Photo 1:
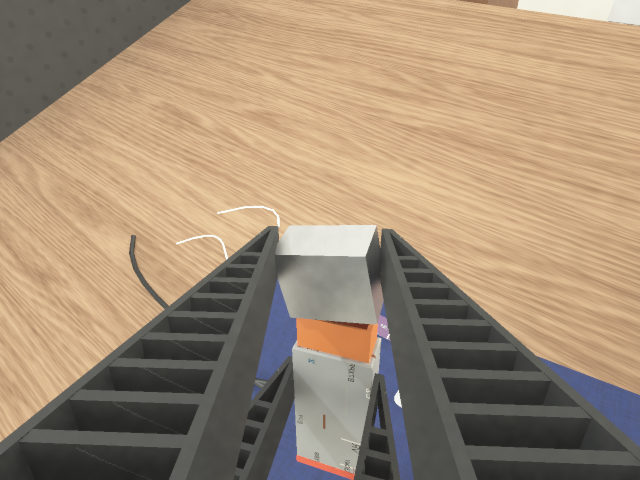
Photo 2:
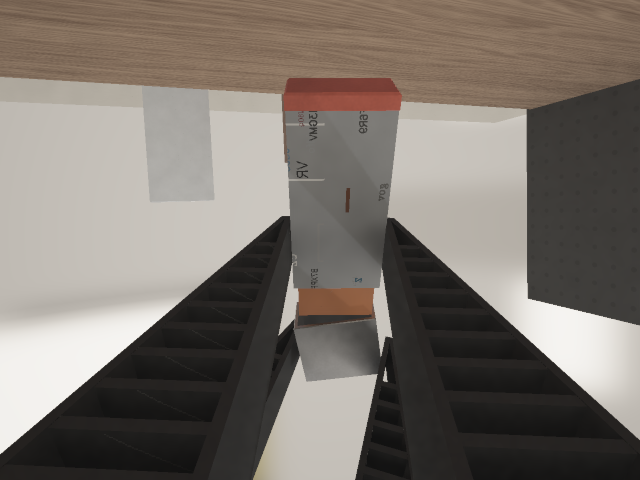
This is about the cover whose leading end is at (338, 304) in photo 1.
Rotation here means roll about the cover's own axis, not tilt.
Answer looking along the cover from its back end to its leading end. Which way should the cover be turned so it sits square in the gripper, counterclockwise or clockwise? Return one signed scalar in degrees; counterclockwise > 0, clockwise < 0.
16
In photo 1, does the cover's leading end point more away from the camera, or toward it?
away
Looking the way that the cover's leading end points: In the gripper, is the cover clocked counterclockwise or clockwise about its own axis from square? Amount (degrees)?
clockwise, 16 degrees
